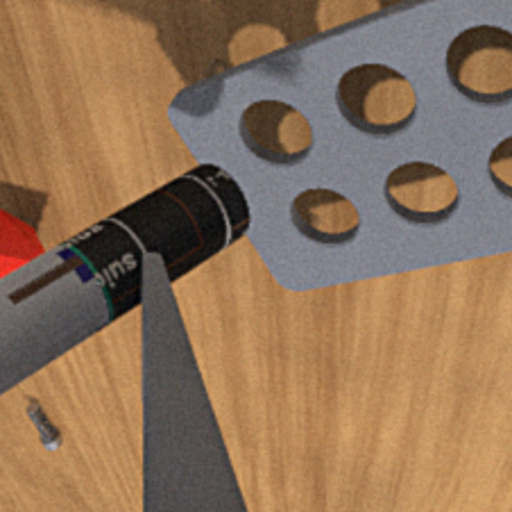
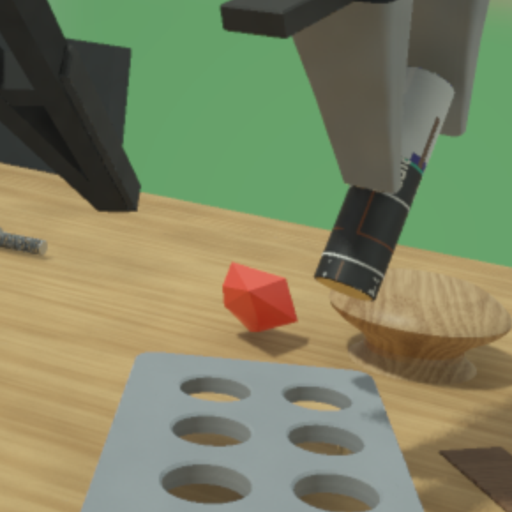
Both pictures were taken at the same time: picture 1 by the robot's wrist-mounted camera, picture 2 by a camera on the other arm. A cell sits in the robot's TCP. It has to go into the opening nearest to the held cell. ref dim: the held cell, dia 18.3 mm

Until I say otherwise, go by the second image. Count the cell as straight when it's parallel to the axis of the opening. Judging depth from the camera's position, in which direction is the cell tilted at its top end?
Away from the camera's position
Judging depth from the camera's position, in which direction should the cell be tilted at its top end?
Toward the camera's position
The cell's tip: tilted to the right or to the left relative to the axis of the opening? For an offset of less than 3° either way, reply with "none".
left
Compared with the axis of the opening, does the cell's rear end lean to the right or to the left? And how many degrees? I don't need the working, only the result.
right, 13°
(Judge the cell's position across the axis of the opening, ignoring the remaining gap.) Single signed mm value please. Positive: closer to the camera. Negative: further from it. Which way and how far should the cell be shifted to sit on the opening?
3.2
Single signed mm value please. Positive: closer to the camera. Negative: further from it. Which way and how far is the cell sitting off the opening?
-3.2
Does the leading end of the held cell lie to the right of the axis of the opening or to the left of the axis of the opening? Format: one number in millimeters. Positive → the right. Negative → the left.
+2.9
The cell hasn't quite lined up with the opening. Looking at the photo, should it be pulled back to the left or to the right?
It should be pulled back to the left.
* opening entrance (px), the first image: (274, 134)
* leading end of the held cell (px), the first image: (220, 201)
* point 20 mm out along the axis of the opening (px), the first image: (251, 181)
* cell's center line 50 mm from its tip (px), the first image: (31, 316)
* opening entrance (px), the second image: (318, 396)
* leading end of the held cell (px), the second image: (343, 289)
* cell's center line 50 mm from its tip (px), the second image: (406, 128)
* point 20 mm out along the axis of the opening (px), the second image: (327, 327)
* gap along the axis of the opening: 30.3 mm
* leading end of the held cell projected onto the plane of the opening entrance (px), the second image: (329, 393)
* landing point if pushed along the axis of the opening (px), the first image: (258, 126)
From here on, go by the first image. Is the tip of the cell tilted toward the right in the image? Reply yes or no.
yes
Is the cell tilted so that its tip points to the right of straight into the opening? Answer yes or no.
yes
